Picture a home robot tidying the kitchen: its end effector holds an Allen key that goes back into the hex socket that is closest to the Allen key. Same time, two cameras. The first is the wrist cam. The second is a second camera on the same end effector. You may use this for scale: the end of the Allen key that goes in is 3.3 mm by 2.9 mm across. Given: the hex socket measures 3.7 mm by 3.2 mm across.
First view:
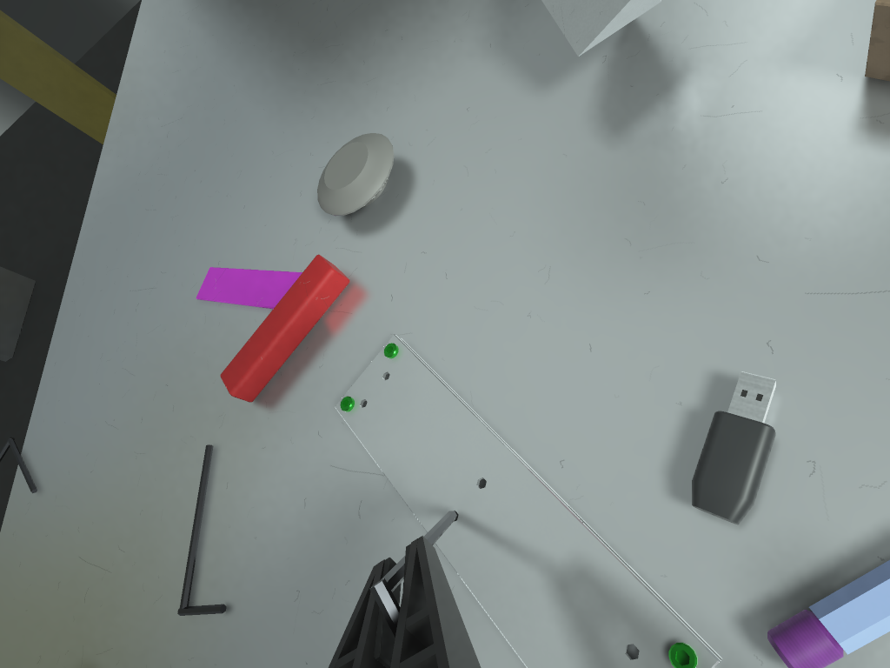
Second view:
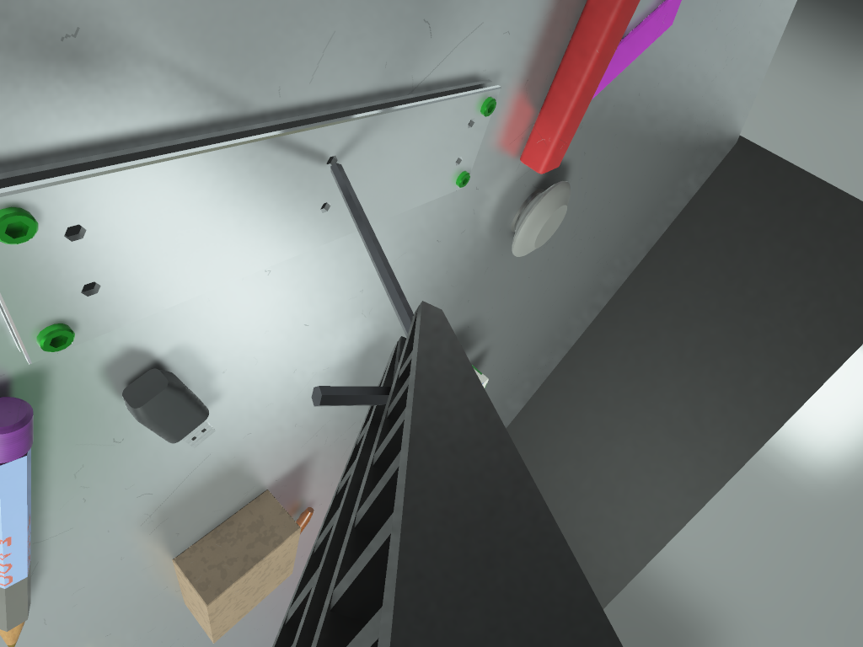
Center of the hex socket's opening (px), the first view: (453, 516)
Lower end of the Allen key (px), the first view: (452, 515)
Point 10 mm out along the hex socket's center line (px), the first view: (437, 512)
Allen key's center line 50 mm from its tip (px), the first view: (410, 560)
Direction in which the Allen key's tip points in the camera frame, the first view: [0.20, 0.13, 0.97]
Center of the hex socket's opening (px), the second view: (332, 161)
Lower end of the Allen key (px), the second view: (335, 167)
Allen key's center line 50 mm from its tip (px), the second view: (404, 312)
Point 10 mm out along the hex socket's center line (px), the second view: (358, 182)
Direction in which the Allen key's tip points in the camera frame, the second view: [-0.37, -0.74, 0.56]
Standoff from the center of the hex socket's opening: 2.0 mm
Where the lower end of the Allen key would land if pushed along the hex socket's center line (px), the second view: (330, 163)
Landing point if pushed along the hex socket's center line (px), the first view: (455, 516)

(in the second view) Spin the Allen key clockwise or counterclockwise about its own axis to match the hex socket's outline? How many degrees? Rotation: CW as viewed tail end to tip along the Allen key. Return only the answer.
Counterclockwise, 17°

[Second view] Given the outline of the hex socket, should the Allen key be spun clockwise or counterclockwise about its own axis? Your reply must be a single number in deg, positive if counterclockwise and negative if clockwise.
17

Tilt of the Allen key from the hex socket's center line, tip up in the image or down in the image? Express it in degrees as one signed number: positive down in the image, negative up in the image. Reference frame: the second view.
-17

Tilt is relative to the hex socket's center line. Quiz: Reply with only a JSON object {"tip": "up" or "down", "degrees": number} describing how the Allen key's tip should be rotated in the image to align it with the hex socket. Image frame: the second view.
{"tip": "down", "degrees": 17}

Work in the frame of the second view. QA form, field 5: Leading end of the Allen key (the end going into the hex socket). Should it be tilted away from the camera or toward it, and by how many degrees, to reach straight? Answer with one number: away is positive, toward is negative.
-19°

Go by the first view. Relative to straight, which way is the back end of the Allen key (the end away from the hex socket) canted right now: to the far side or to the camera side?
Camera side

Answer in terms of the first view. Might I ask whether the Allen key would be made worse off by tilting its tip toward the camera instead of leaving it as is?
No
